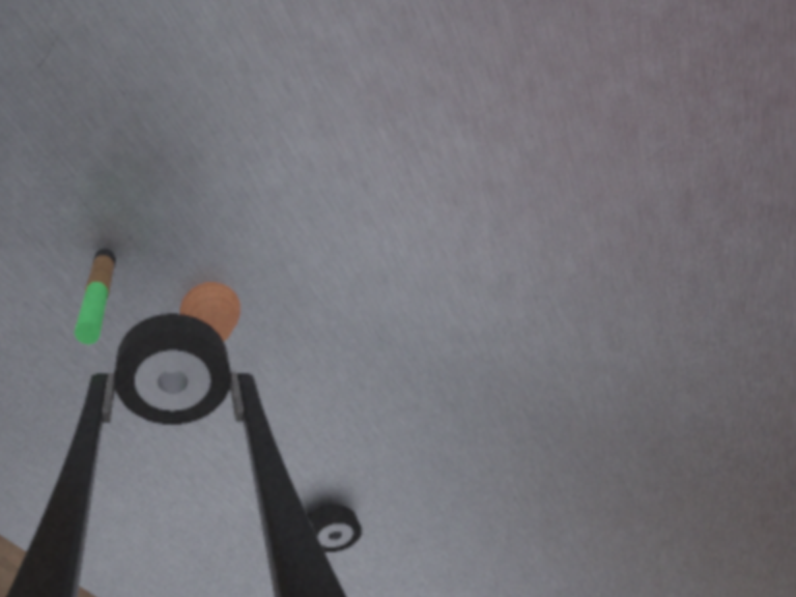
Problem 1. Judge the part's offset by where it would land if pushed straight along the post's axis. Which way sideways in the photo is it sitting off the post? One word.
right
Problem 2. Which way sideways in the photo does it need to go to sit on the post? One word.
left
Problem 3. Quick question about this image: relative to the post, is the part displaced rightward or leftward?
It's displaced rightward.
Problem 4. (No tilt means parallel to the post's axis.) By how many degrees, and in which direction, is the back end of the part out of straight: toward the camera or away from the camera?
5°, away from the camera
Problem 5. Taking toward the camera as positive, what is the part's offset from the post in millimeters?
-2 mm
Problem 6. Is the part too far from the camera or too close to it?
Too far from the camera, by 2 mm.
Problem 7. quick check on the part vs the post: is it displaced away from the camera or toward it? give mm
away from the camera, 2 mm
